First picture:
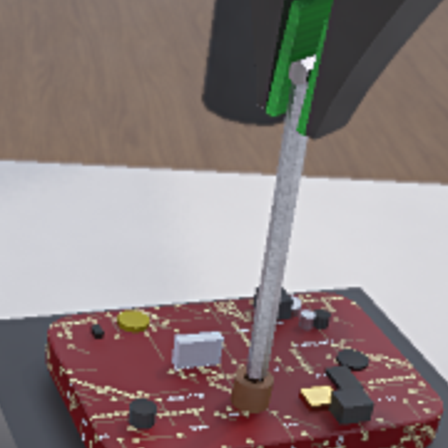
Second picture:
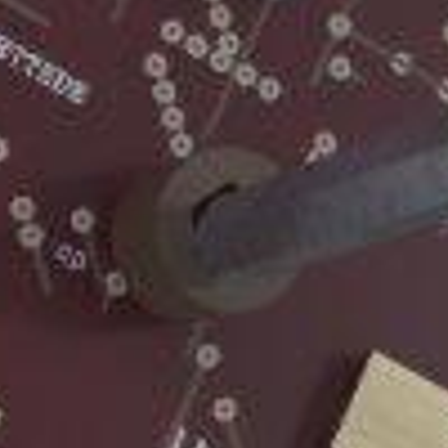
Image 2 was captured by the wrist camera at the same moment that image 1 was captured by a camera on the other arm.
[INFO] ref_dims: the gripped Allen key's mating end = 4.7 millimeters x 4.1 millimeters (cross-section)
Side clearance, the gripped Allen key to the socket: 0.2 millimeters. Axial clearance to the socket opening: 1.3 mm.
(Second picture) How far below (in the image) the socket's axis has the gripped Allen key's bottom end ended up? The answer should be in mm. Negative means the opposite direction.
0.6
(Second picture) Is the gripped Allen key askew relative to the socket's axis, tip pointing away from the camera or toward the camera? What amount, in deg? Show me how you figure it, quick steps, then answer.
Tip at x=230, y=240
20 mm back along its center line: x=399, y=181
If it were straight, that would be at x=398, y=193
The difference has a component of 4.5 px away from the camera
At about 19.55 px/mm, that's 4.5 / 19.55 = 0.2 mm
Its rear end leans asin(0.2 / 20) = 1° that way, so its tip points toward the camera
Answer: 1 deg toward
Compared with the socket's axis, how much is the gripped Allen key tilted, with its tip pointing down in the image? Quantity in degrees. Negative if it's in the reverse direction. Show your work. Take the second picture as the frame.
Tip at x=230, y=240
20 mm back along its center line: x=399, y=181
If it were straight, that would be at x=398, y=193
The difference has a component of 11.5 px up in the image
At about 21.91 px/mm, that's 11.5 / 21.91 = 0.5 mm
Its rear end leans asin(0.5 / 20) = 1° that way, so its tip points down in the image
Answer: 1
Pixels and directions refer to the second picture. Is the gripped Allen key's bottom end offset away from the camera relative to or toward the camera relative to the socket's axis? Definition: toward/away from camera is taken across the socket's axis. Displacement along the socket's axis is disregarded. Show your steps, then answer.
The second picture: tip at x=230, y=240, socket at x=232, y=229
The first picture: tip at x=256, y=374, socket at x=254, y=377
Let g be the gap along the axis, d the offset away from the second picture's camera, and s the offset downward in the second picture
s ≈ 0.6 mm
In the second picture it looks -0.3 mm out along the axis: 0.4 g + 0.92 d = -0.3
In the first picture it looks 0.6 mm out along the axis: 0.83 g + 0.53 d - 0.16 s = 0.6
Solving: g = 1.4 mm, d = -1.0 mm
Answer: Toward
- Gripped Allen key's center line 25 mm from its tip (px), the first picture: x=272, y=273
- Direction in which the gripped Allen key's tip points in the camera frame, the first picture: [-0.11, 0.79, 0.60]
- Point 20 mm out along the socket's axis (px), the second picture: x=399, y=181
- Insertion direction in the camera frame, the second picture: [-0.38, 0.08, 0.92]
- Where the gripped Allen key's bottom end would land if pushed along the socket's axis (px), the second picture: x=221, y=243
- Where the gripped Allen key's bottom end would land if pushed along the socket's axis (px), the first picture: x=255, y=379
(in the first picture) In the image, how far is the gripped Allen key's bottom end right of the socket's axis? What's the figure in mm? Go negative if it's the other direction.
0.3
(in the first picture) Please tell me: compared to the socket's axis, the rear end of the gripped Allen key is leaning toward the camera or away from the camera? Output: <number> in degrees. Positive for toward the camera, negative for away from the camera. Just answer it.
-1
